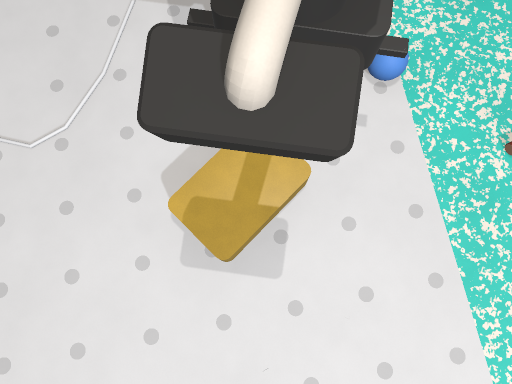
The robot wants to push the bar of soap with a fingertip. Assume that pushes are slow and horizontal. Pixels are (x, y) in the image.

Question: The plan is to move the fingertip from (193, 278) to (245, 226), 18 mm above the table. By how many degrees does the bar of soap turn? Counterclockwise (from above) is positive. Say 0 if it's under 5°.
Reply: 24
